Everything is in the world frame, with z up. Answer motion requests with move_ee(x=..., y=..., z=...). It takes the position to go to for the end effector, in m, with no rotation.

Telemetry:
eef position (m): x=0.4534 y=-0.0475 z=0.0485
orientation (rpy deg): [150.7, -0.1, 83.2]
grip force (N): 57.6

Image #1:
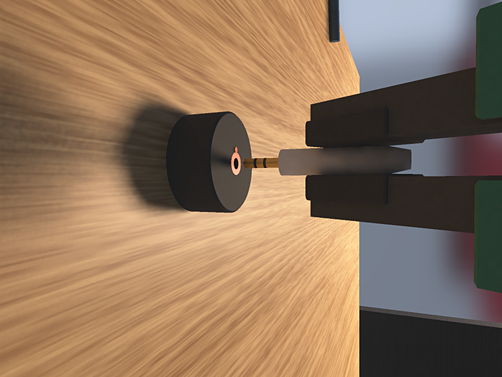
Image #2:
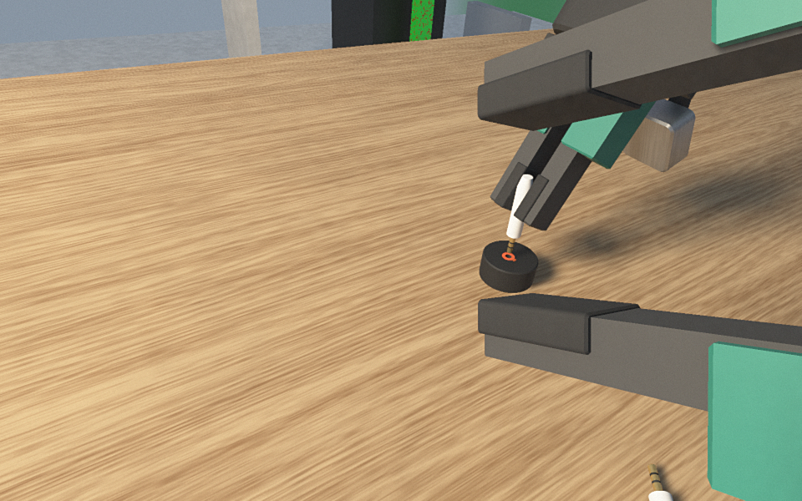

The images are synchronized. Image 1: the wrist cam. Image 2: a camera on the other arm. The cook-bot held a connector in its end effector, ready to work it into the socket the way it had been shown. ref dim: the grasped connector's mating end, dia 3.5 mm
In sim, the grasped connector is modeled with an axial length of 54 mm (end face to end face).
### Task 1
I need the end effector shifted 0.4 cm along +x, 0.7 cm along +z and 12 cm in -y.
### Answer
move_ee(x=0.4574, y=-0.1675, z=0.0555)

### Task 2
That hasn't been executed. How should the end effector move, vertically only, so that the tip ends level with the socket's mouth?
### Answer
move_ee(x=0.4534, y=-0.0475, z=0.0452)

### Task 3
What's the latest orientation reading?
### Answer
[150.7, -0.1, 83.2]
